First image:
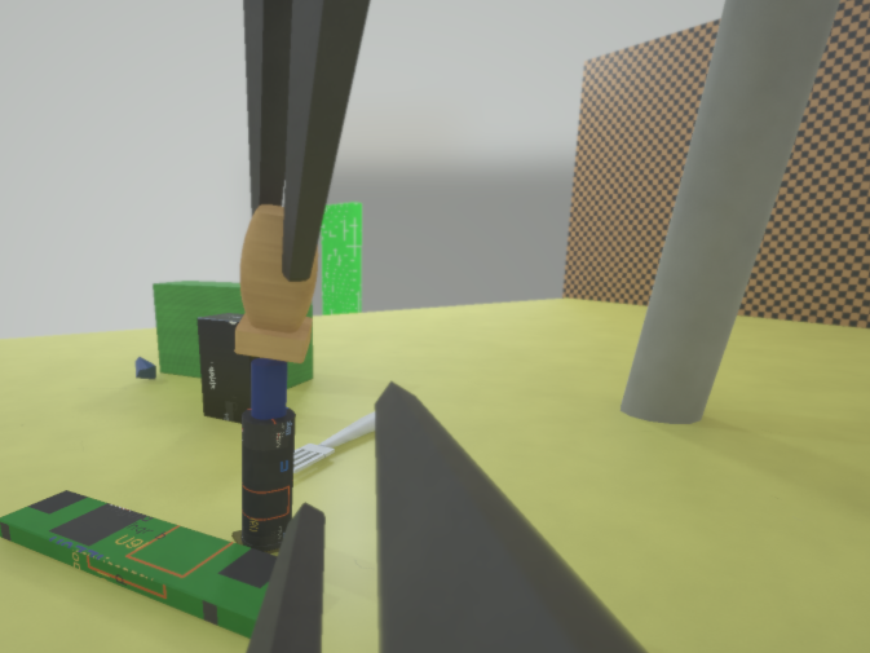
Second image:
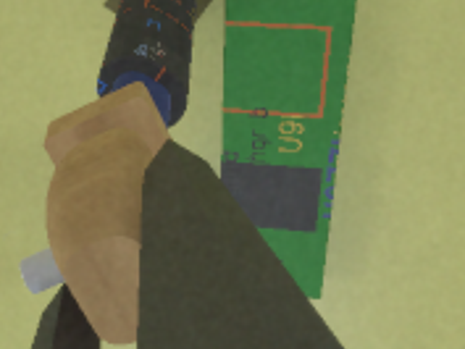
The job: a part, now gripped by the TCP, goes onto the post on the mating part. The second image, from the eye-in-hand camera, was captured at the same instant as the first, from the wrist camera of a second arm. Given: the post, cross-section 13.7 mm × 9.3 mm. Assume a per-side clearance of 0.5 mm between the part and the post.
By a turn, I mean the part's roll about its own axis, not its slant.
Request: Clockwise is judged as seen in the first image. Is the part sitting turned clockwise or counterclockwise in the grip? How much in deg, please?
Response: 31 deg clockwise

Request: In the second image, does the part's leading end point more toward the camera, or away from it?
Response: away

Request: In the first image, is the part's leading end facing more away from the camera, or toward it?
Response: away
